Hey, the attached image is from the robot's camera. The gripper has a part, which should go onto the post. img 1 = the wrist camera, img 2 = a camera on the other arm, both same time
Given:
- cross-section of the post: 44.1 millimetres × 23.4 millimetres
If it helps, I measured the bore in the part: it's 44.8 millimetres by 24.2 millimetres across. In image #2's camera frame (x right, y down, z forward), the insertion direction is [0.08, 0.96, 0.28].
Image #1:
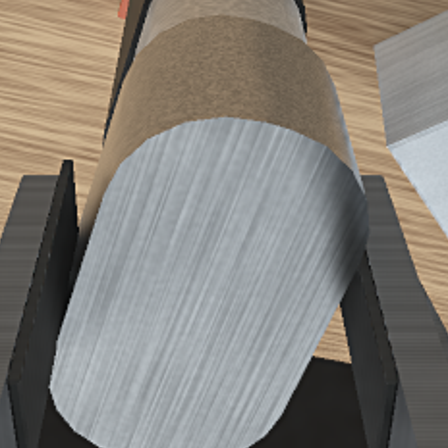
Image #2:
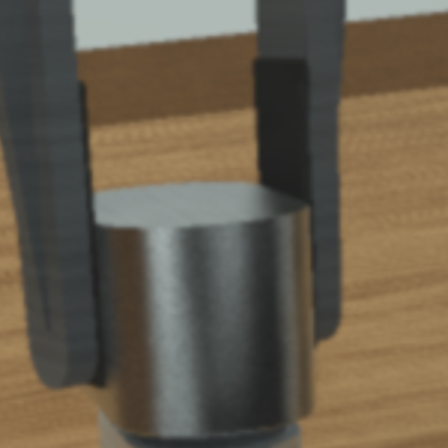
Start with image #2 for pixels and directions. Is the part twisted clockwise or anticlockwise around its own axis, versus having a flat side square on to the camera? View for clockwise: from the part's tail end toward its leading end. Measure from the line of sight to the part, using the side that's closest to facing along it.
anticlockwise
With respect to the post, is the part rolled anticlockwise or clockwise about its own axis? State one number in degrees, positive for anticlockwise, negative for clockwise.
0.0
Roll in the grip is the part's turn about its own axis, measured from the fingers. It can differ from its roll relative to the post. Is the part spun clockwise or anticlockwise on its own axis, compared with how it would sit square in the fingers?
clockwise
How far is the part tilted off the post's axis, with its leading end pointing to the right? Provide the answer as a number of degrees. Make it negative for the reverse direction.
0.0
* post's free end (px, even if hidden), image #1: (200, 174)
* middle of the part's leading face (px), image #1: (200, 184)
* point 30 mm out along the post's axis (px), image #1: (199, 315)
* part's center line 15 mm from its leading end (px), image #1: (200, 250)
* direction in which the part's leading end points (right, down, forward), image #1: [0.00, -0.54, 0.84]
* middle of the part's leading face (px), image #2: (193, 395)
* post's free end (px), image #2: (194, 415)
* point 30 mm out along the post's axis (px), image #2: (181, 199)
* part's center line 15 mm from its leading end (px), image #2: (187, 289)
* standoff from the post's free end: 2.8 mm
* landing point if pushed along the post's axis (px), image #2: (194, 415)
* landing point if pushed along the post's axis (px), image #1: (200, 174)
